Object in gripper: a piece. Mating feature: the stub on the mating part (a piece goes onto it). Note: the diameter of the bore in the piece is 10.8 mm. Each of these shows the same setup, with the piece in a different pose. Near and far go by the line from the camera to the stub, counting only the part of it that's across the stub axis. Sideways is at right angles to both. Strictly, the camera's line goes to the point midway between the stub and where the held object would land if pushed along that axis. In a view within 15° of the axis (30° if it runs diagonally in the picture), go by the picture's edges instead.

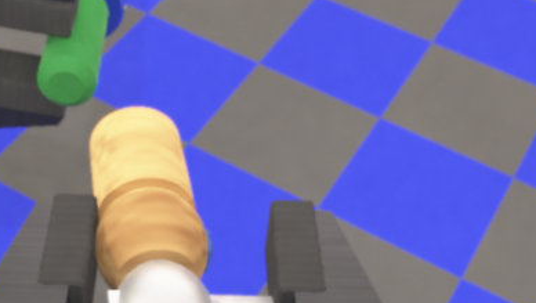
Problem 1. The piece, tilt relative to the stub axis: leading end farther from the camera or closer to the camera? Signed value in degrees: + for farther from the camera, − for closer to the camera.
+3

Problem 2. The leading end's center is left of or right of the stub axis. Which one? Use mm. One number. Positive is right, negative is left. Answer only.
+13

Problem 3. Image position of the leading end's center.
(134, 144)

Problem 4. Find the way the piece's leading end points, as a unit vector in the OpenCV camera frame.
[-0.13, -0.68, 0.72]

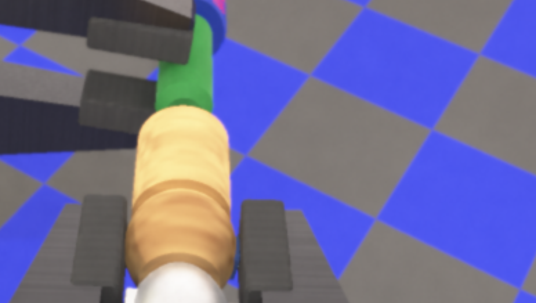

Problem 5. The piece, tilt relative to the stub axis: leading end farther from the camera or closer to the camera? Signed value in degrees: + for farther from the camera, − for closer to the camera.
0

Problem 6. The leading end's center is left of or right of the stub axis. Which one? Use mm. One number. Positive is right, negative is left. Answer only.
0

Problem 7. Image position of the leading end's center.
(183, 142)

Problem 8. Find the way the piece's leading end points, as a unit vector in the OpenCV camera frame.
[0.02, -0.70, 0.71]

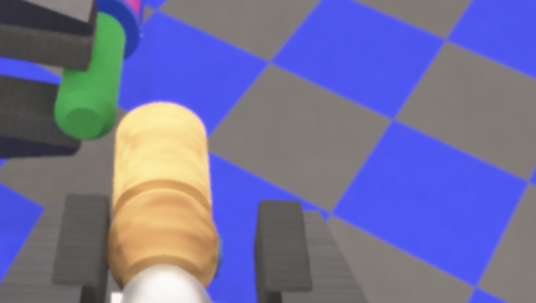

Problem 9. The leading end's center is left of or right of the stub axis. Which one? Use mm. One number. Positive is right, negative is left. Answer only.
+13

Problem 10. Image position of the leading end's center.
(161, 138)

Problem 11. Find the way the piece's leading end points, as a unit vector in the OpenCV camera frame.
[-0.02, -0.72, 0.69]

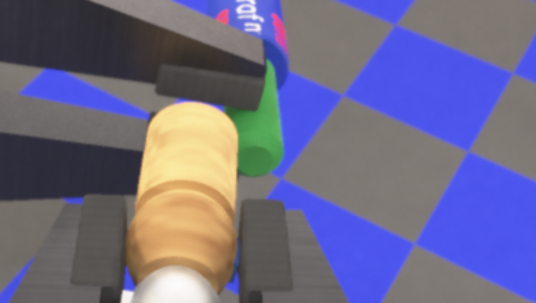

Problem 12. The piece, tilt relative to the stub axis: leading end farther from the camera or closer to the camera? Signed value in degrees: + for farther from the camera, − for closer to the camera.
-2

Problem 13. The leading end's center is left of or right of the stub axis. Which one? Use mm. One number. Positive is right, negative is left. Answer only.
-11

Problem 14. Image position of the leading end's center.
(192, 138)

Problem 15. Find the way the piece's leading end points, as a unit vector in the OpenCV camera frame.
[0.08, -0.73, 0.68]

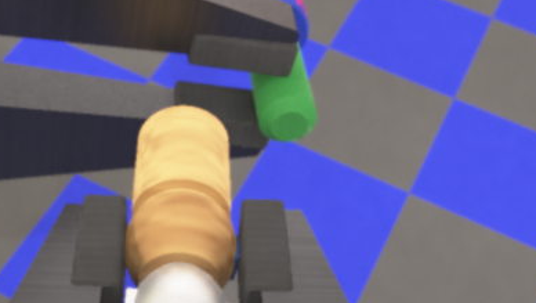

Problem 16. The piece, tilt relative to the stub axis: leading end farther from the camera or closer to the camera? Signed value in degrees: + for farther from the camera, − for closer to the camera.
+4

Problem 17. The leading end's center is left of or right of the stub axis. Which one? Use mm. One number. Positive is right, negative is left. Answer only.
-19

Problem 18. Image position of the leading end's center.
(183, 142)

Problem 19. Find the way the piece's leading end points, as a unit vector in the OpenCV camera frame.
[0.02, -0.70, 0.71]

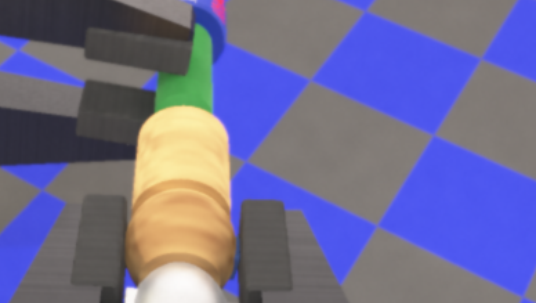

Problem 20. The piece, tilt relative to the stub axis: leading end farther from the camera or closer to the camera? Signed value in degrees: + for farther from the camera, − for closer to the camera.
0

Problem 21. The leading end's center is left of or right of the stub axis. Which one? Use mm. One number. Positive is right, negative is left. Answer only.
0

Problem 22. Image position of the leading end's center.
(183, 143)

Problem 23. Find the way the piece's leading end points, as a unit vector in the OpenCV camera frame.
[0.02, -0.70, 0.72]

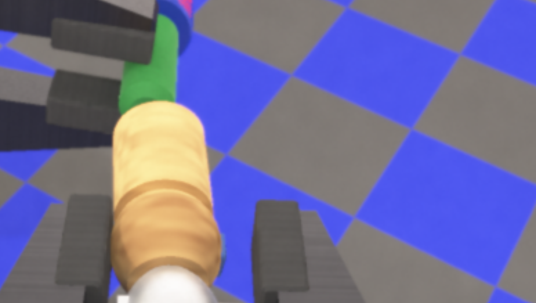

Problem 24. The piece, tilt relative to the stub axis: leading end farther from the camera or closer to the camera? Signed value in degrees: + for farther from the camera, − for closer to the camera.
-3

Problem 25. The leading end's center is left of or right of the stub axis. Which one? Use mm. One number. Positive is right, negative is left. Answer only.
+2

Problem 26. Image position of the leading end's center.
(158, 137)

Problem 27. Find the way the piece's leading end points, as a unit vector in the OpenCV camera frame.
[-0.05, -0.73, 0.68]

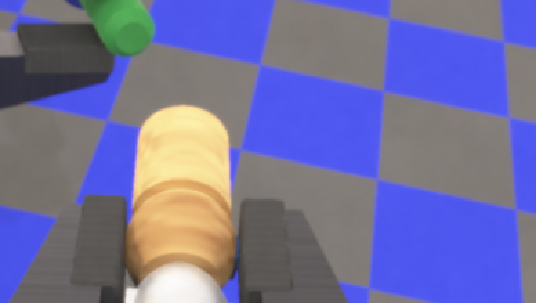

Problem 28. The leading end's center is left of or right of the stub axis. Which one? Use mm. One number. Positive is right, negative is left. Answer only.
-2

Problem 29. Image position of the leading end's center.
(183, 142)

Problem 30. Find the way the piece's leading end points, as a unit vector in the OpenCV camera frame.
[0.02, -0.70, 0.71]
